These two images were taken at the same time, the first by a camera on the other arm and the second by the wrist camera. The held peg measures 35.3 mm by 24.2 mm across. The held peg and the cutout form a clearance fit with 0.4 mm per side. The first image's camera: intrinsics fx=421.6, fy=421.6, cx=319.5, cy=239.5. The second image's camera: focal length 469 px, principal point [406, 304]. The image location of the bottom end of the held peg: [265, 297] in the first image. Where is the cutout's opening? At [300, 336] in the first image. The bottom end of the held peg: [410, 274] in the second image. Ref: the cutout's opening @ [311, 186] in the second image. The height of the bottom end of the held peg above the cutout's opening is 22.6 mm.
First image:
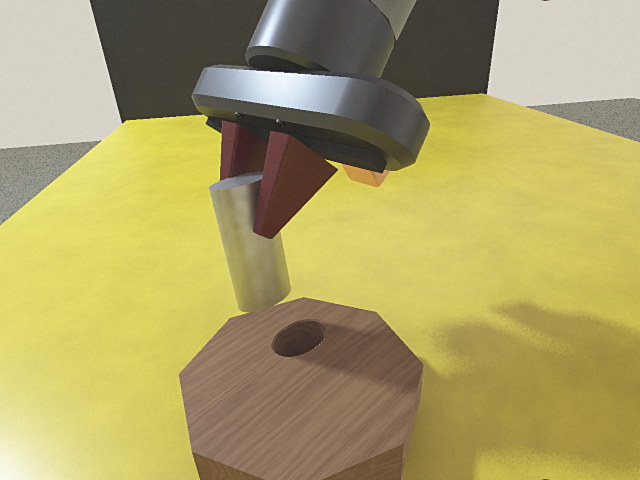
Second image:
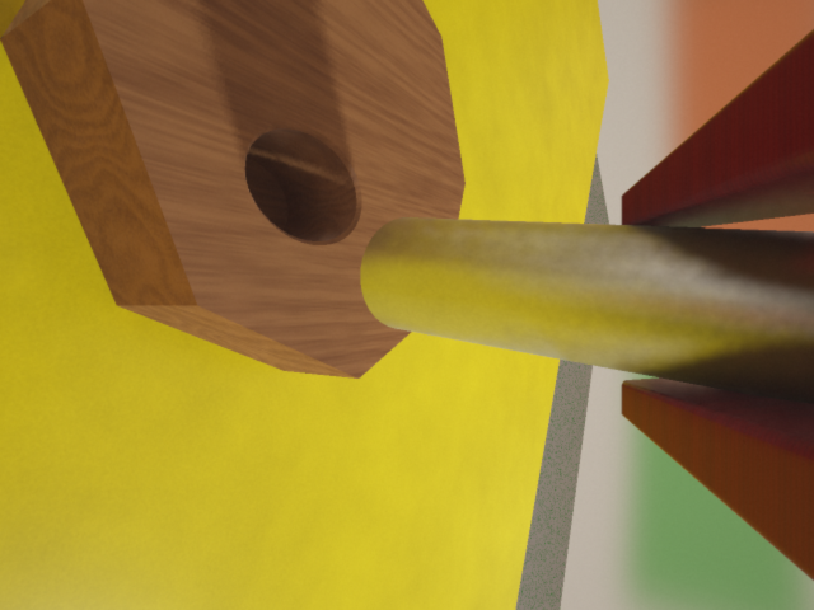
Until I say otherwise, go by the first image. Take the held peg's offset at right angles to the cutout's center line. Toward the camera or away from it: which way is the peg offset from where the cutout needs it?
Away

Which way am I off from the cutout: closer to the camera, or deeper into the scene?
Deeper into the scene.

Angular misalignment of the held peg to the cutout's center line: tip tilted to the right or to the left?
Right

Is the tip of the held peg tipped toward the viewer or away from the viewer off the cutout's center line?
Toward

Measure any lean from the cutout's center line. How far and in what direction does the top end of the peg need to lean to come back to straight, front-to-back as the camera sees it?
6° toward the camera

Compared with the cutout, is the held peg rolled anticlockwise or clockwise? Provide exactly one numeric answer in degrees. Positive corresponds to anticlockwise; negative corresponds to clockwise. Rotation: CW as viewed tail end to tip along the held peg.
0

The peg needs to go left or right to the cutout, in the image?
Right

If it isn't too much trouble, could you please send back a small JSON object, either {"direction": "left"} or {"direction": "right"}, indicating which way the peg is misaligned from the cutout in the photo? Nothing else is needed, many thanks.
{"direction": "left"}

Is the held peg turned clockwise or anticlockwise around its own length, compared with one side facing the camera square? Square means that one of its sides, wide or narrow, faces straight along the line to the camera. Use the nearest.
Anticlockwise
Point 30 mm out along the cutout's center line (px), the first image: [296, 295]
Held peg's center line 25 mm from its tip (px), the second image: [521, 286]
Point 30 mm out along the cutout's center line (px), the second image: [424, 166]
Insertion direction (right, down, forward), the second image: [-0.85, 0.00, 0.53]
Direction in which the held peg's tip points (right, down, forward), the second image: [-0.84, -0.13, 0.53]
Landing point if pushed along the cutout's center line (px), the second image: [331, 277]
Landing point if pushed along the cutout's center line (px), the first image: [269, 327]
